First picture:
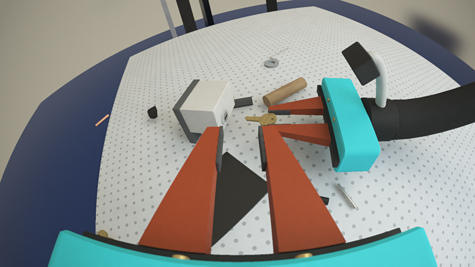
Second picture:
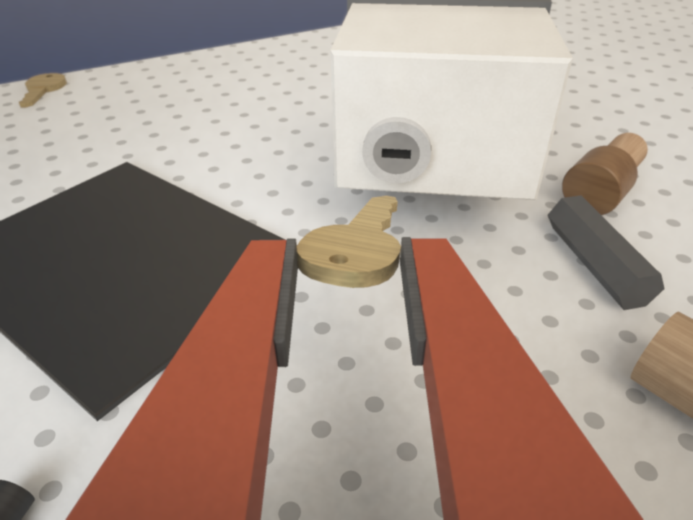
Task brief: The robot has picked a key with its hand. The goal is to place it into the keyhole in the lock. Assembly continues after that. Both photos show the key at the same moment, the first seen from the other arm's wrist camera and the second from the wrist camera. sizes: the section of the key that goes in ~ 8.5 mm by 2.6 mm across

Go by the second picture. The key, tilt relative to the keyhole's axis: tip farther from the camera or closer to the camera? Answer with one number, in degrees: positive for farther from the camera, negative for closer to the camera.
11.1

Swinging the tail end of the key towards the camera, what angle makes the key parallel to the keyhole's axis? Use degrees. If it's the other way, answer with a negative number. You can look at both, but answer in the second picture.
-11.1

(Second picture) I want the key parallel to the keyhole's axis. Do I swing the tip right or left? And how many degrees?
12.8 degrees left

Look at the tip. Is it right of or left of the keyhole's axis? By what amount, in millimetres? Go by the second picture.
0.0 mm

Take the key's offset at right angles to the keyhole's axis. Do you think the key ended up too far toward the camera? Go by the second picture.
Yes

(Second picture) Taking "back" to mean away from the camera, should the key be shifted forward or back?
back
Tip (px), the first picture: [245, 117]
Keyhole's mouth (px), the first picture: [225, 117]
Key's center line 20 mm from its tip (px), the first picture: [258, 119]
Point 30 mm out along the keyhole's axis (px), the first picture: [246, 118]
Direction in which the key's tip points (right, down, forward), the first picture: [-0.82, -0.12, 0.56]
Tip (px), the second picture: [390, 201]
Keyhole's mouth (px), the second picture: [396, 153]
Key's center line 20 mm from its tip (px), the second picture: [367, 230]
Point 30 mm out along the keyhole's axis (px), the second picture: [389, 208]
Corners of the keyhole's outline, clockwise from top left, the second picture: [381, 148], [411, 149], [410, 159], [381, 157]
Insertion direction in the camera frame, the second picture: [0.13, -0.63, 0.76]
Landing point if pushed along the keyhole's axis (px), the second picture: [396, 149]
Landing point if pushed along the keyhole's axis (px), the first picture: [225, 116]

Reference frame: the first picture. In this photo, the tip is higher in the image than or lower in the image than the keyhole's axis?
Higher

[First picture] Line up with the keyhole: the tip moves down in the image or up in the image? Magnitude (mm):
1.1 mm down

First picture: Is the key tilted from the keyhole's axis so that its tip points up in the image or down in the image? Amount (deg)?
0.5 degrees up
